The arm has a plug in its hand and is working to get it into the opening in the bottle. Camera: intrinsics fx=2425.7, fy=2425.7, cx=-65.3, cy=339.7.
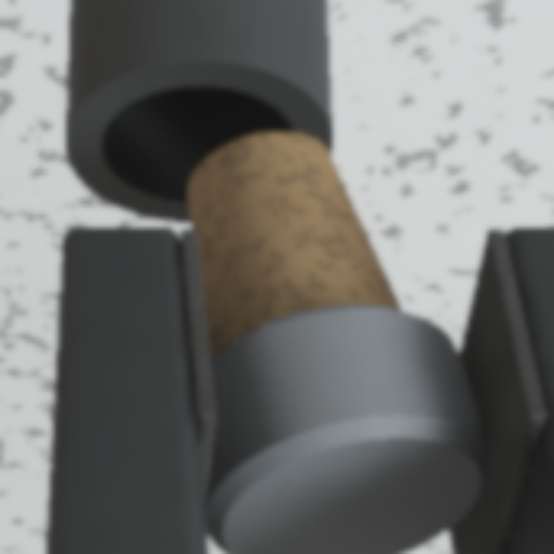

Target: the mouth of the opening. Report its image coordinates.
(198, 146)

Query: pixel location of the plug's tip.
(260, 179)

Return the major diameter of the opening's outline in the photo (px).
195

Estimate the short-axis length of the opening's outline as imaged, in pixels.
117

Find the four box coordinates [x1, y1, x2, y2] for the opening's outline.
[101, 85, 296, 202]

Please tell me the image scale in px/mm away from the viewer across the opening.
8.3

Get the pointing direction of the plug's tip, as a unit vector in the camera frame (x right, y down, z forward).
[-0.14, -0.82, 0.56]

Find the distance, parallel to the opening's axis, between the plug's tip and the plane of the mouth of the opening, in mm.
4.3 mm

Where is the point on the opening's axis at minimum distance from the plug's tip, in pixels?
(198, 193)

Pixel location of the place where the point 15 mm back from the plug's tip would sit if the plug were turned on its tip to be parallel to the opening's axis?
(263, 358)

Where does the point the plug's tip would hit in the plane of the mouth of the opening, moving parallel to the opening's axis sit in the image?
(259, 131)

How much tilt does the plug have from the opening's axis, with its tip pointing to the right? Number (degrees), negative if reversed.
-11

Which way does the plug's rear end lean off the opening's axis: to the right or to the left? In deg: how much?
11 deg right

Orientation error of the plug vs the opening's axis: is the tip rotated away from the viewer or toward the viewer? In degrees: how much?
1 deg away

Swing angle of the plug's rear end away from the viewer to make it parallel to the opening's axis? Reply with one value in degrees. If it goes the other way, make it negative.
+1

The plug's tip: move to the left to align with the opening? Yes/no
yes

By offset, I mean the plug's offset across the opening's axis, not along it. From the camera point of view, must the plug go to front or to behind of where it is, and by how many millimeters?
To behind, 1.6 mm

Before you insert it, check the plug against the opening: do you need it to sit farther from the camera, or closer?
Farther
